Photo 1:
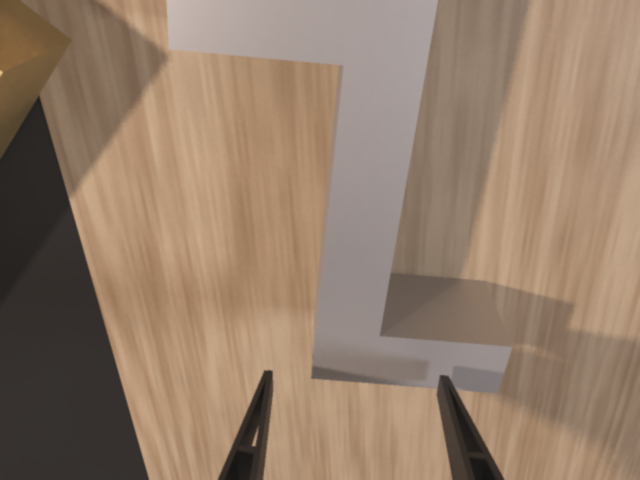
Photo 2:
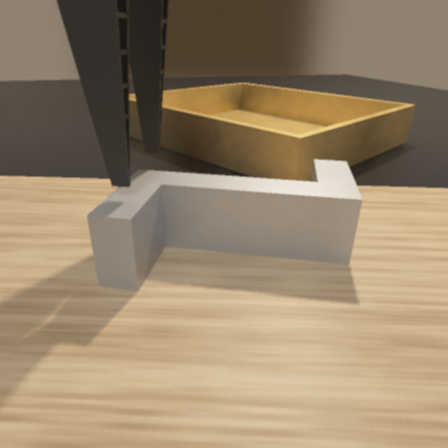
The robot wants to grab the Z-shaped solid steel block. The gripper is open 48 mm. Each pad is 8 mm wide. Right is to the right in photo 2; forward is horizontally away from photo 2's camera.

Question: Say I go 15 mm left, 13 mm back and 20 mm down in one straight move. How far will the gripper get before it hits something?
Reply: About 9 mm
